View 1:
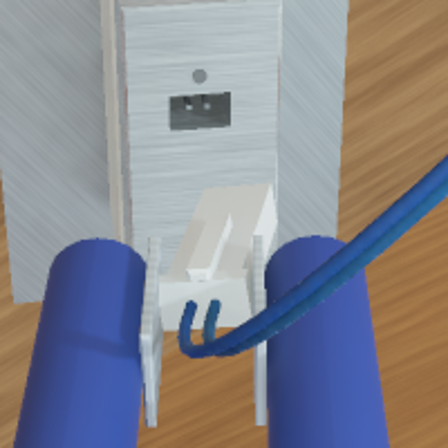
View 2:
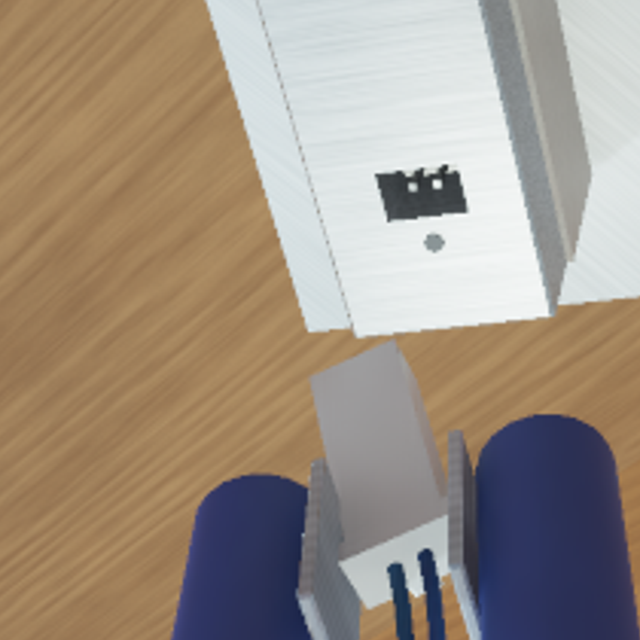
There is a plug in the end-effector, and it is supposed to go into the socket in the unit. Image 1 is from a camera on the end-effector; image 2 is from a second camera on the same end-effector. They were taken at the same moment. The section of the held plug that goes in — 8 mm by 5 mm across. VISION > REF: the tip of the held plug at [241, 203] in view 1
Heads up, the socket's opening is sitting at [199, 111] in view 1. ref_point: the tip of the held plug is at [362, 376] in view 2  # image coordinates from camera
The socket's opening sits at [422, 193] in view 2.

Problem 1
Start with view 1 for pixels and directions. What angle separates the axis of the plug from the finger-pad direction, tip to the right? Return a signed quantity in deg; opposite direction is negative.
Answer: 9

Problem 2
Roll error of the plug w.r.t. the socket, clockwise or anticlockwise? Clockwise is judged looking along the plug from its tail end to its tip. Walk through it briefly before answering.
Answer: Across its tip, its midline runs from [208, 206] to [274, 201]
Matched to the socket, that would run from [208, 201] to [275, 206]
So it's rolled about 10° anticlockwise
=> anticlockwise

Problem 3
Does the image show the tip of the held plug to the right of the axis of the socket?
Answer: yes

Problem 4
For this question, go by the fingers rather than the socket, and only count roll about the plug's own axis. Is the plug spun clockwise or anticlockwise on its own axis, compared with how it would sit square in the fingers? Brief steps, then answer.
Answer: Across its tip, its midline runs from [208, 206] to [274, 201]
Square in the fingers, that would run from [208, 201] to [275, 205]
So it's rolled about 8° anticlockwise
=> anticlockwise

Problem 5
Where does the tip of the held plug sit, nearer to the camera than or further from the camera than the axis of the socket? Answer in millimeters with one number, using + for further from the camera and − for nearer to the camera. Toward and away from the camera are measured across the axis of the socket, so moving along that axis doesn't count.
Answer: -2.4

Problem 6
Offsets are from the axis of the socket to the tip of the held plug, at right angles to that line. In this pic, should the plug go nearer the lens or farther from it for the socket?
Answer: Farther

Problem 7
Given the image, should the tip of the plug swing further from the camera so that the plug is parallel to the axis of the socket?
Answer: no

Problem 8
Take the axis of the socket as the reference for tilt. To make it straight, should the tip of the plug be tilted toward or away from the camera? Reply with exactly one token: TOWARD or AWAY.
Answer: TOWARD

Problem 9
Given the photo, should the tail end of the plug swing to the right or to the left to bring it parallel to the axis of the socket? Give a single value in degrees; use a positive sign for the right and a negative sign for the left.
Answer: 17
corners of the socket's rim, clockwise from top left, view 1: [168, 96], [230, 91], [230, 126], [169, 131]
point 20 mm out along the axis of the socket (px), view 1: [223, 187]
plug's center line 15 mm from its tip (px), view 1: [219, 263]
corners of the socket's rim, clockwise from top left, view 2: [374, 174], [457, 163], [469, 212], [387, 222]
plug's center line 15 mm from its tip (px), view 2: [390, 485]
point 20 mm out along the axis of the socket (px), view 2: [382, 298]
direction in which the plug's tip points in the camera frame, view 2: [-0.20, -0.56, 0.80]
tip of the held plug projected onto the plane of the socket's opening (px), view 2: [420, 218]
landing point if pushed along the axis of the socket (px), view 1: [205, 93]
